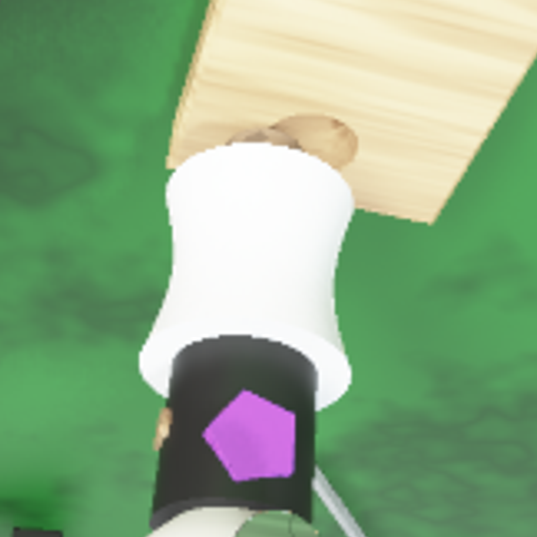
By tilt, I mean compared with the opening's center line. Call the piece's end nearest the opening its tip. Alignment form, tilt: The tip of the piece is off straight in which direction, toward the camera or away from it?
The tip is off straight by 2° toward the camera.
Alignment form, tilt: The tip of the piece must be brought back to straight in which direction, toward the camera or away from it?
The tip must be brought back 2° away from the camera.
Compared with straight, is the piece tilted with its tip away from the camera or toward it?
It's tilted with its tip toward the camera.
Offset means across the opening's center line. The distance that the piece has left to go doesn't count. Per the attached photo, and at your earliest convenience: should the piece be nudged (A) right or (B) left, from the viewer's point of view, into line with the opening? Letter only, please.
A
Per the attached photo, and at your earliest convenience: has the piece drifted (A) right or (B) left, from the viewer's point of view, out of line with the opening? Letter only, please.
B
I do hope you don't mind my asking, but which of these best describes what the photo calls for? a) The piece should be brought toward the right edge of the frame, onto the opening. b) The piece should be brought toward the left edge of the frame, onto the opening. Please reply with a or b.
a
